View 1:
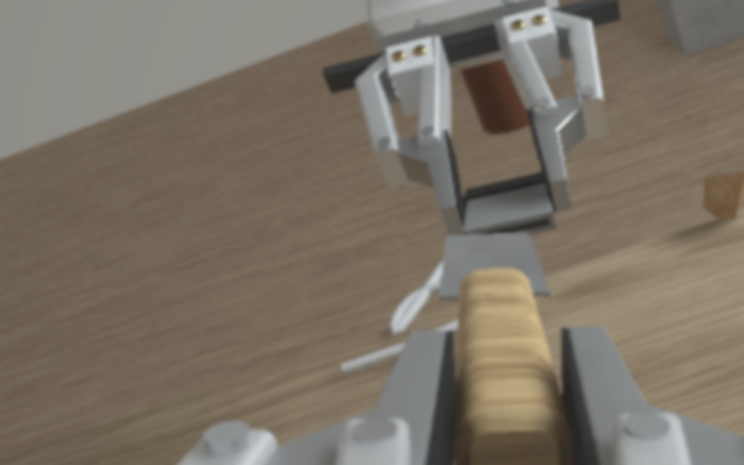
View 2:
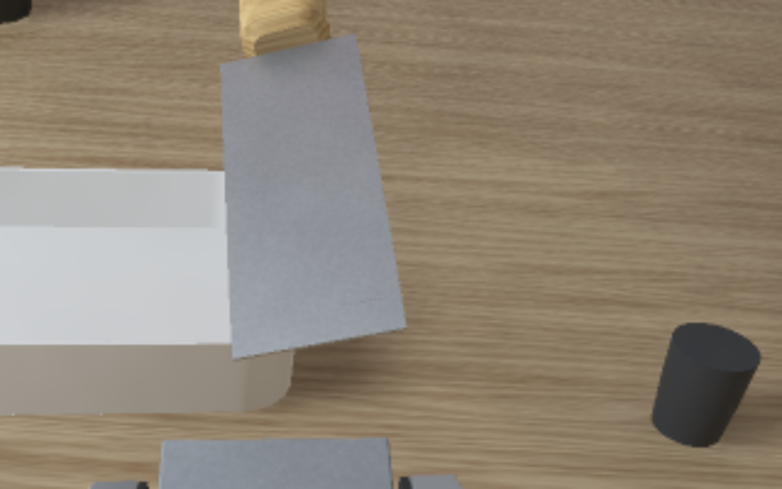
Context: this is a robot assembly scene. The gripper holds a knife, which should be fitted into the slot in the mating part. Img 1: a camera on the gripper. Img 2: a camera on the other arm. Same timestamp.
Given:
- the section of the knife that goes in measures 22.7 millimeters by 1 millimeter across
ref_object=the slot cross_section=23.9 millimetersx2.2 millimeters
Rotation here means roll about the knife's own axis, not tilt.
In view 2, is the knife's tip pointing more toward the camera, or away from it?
toward
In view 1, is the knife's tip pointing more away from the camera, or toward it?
away
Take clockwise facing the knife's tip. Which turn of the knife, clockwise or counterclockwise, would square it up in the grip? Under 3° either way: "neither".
neither
